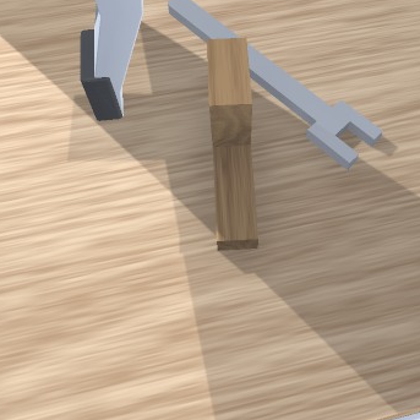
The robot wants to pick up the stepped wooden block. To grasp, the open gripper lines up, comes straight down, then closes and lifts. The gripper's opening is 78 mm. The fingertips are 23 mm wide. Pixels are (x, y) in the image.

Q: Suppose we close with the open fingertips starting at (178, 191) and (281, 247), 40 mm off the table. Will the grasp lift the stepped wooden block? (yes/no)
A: no
